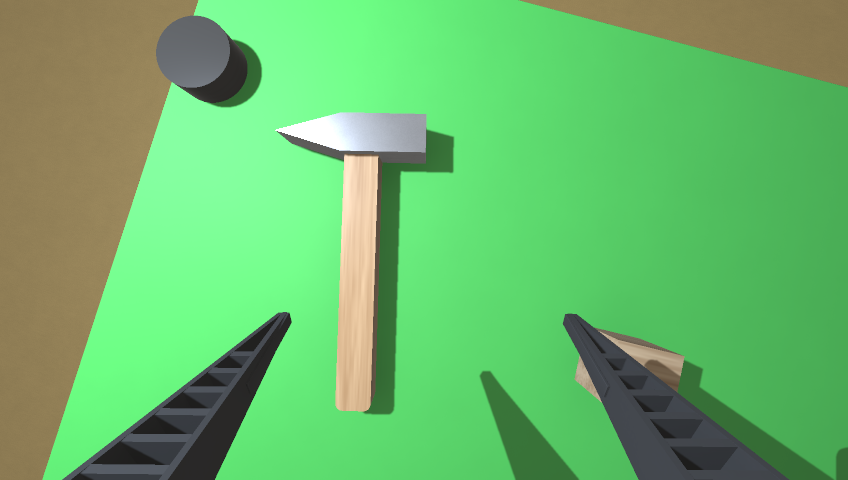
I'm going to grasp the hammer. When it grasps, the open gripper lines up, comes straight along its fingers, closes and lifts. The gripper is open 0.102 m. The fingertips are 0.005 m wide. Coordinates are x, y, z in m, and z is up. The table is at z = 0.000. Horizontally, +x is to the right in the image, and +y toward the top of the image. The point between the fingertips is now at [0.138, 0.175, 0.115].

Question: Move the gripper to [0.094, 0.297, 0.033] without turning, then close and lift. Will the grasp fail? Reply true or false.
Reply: true

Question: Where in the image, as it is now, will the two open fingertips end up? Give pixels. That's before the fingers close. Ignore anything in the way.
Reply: [281, 103] and [437, 103]
